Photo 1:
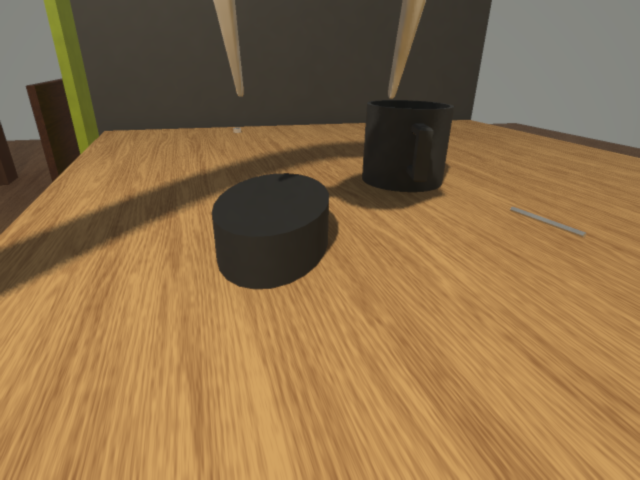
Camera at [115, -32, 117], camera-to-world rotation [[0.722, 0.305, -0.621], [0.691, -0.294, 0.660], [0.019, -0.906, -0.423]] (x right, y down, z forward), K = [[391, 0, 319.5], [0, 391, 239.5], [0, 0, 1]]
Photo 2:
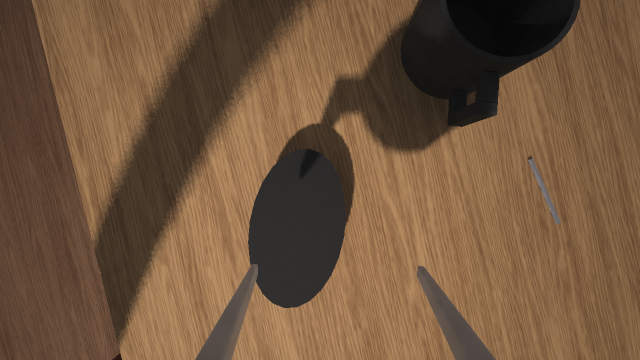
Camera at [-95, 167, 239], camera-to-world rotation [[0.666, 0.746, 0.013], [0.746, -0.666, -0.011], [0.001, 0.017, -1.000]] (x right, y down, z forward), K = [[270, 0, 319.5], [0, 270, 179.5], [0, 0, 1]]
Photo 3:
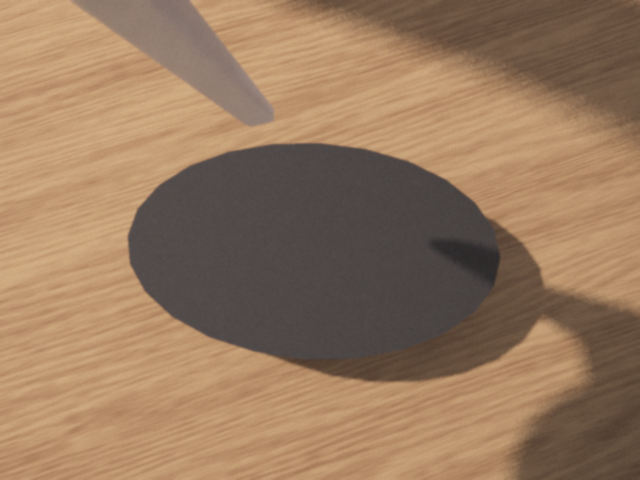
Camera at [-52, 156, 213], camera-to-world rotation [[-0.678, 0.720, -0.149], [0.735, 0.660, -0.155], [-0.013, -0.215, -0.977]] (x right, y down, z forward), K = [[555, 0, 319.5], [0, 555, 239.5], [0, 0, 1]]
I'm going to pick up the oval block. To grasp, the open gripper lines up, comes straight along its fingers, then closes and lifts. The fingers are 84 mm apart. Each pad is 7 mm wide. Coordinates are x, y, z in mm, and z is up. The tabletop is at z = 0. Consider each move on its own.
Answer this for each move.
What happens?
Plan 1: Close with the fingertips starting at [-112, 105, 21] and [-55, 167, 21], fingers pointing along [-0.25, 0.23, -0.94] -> It's held firmly, and lifts cleanly.
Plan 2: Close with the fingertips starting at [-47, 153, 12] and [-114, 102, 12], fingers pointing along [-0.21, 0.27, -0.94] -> It's held firmly, and lifts cleanly.
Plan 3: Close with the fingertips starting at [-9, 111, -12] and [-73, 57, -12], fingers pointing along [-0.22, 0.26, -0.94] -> A finger hits the table on the way in.
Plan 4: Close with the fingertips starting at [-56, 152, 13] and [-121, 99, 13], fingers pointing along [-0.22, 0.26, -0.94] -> A finger hits the oval block on the way in.
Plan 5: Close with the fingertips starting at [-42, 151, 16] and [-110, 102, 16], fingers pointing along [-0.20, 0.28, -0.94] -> It's held firmly, and lifts cleanly.
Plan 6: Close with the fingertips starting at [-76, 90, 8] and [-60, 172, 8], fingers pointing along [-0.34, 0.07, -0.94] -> A finger hits the oval block on the way in.
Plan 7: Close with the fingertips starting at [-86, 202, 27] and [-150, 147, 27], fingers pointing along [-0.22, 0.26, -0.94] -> It slips out as the fingers close.
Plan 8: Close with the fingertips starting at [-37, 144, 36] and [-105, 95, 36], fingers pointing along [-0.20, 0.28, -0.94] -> The fingers miss it, and close on air.
